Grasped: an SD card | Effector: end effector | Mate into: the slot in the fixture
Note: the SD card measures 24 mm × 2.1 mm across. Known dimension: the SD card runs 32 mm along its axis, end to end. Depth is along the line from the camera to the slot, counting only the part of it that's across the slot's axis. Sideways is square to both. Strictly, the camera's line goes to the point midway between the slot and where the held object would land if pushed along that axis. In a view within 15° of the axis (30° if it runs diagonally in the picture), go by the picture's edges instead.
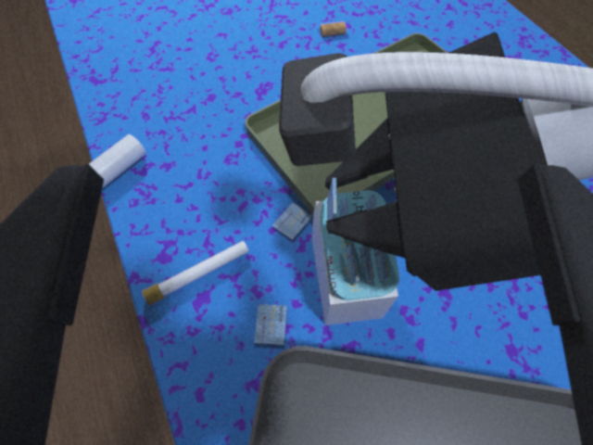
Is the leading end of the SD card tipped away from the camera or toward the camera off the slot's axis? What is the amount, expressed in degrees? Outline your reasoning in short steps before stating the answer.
Leading end at (328, 217)
30 mm back along its center line: (334, 196)
If it were straight, that would be at (333, 203)
The difference has a component of 6.5 px away from the camera
At about 1.59 px/mm, that's 6.5 / 1.59 = 4.1 mm
Its rear end leans asin(4.1 / 30) = 8° that way, so its leading end points toward the camera
Answer: Toward, 8°

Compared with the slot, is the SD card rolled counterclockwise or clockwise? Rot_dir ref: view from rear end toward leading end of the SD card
Clockwise

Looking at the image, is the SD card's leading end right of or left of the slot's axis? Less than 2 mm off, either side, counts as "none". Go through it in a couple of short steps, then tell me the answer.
Leading end at (328, 217), slot at (356, 220)
Gap along the axis ≈ 11.9 mm
Pushed straight in, it lands at (326, 222)
Its miss has a component of 26.0 px left
Scale that way ≈ 1.44 px/mm
Offset = 26.0 / 1.44 = 18.1 mm
Answer: Left

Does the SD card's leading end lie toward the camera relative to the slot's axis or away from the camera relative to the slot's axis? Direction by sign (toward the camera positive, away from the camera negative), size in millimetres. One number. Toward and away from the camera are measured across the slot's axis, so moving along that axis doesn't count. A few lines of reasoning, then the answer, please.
Leading end at (328, 217), slot at (356, 220)
Gap along the axis ≈ 11.9 mm
Pushed straight in, it lands at (326, 222)
Its miss has a component of 14.9 px toward the camera
Scale that way ≈ 1.37 px/mm
Offset = 14.9 / 1.37 = 10.9 mm
Answer: 10.9

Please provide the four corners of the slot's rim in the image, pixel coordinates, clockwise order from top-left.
(351, 203), (356, 203), (361, 237), (357, 238)

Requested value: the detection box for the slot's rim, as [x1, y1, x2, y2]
[351, 203, 361, 238]

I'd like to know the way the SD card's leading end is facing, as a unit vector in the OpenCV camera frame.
[-0.05, 0.41, 0.91]

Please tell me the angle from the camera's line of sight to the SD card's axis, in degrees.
25°

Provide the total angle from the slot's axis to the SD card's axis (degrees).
8°
